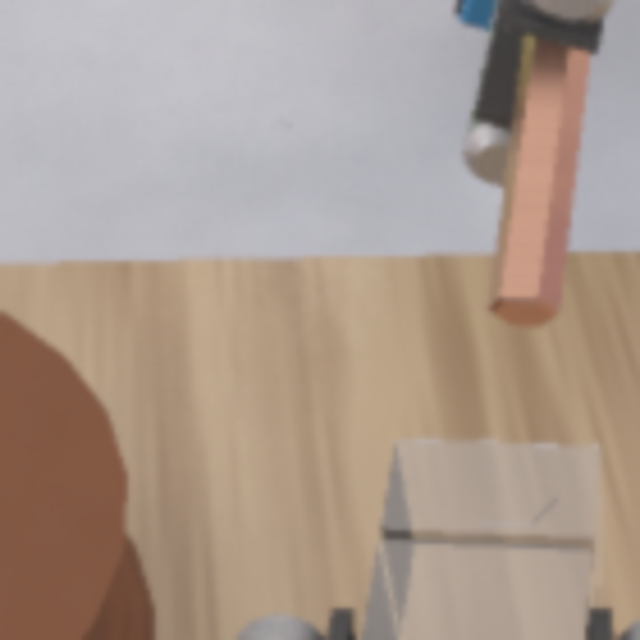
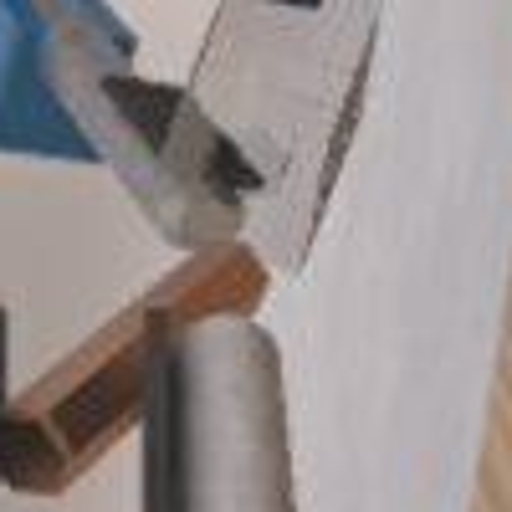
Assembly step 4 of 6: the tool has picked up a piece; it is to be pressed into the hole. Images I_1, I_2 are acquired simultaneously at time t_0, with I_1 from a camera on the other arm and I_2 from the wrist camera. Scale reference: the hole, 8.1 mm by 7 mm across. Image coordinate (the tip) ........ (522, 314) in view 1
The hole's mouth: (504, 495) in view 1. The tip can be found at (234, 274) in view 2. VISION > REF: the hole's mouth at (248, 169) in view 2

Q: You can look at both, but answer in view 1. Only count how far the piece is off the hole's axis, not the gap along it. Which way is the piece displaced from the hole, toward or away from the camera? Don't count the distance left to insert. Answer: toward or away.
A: away
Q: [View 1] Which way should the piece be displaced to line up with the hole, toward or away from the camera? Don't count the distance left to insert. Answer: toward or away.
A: toward
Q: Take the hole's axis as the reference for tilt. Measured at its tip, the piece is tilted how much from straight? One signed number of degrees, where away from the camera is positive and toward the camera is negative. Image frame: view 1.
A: +17.0°
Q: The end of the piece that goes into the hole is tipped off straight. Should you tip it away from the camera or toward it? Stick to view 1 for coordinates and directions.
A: toward
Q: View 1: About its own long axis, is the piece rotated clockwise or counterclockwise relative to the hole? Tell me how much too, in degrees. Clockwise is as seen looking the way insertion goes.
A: 3.0° clockwise
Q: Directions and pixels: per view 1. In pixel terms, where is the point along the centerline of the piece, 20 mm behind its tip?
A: (544, 145)
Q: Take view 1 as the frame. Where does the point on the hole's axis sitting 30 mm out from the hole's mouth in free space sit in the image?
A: (532, 260)
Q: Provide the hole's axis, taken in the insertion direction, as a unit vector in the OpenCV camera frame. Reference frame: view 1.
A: [-0.08, 0.75, -0.65]
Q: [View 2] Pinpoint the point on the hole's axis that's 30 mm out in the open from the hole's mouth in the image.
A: (206, 305)
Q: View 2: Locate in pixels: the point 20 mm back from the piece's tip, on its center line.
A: (132, 363)
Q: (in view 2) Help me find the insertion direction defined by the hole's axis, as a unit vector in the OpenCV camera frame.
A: [0.16, -0.30, 0.94]
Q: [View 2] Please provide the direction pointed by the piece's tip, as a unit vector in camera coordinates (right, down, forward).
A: [0.44, -0.23, 0.87]
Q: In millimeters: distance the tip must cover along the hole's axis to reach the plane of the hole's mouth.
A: 24 mm
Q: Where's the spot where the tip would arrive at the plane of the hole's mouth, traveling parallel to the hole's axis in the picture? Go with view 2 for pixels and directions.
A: (264, 170)
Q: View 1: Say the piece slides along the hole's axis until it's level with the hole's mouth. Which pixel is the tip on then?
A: (499, 504)
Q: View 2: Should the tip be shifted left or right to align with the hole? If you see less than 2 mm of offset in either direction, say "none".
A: none
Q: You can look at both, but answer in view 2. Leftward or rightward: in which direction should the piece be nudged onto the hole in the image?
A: Leftward
